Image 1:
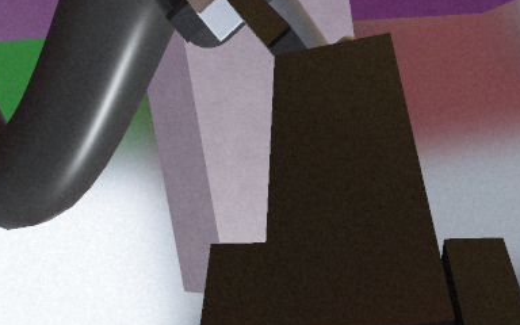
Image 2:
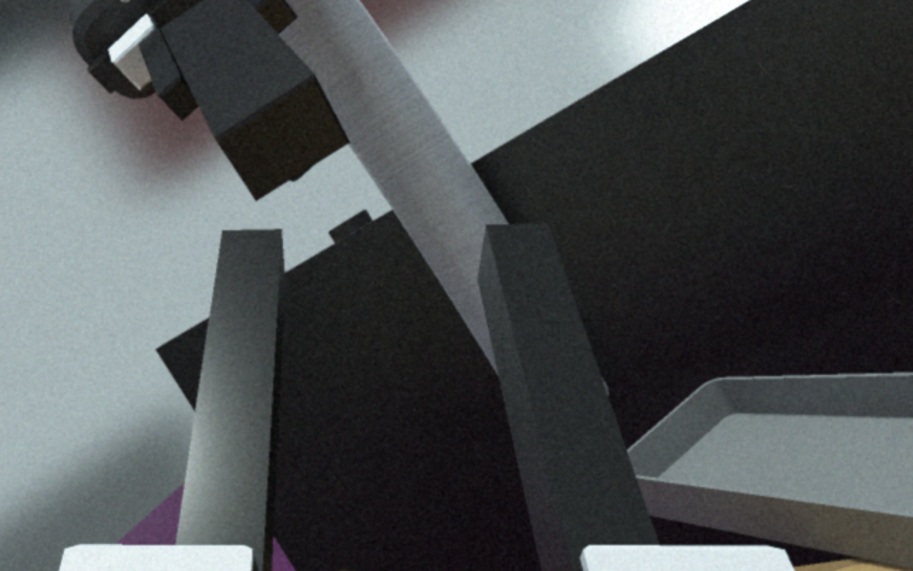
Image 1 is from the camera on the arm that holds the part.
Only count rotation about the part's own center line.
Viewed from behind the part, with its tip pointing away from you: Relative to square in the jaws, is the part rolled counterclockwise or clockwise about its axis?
Counterclockwise
